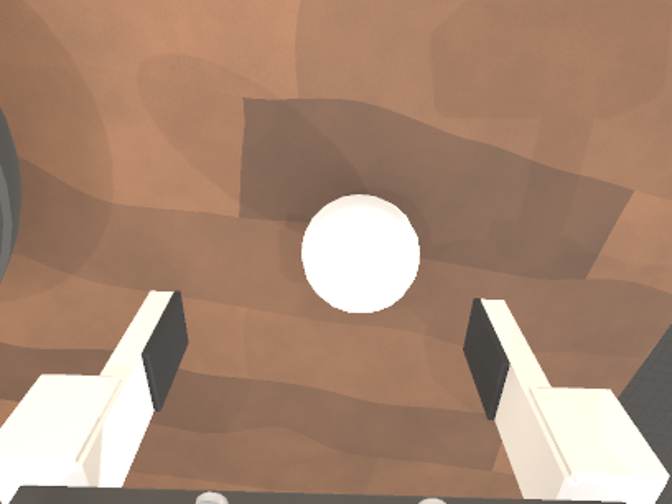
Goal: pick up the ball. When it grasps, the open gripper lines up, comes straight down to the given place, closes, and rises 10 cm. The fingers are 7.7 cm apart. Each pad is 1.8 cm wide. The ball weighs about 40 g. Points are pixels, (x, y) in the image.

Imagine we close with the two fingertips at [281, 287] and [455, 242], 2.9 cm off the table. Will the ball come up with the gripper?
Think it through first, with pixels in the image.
Way in: clear.
The fingers overlap it by 2.1 cm from their tips.
Width at the pads: 4.8 cm
Once gripped, the pads press on it about 10° from head-on.
Weight: about 40 g
Center of mass: [359, 252], 0.5 cm horizontally from the middle of where it's gripped
The pads can hold that.
Answer: Yes.
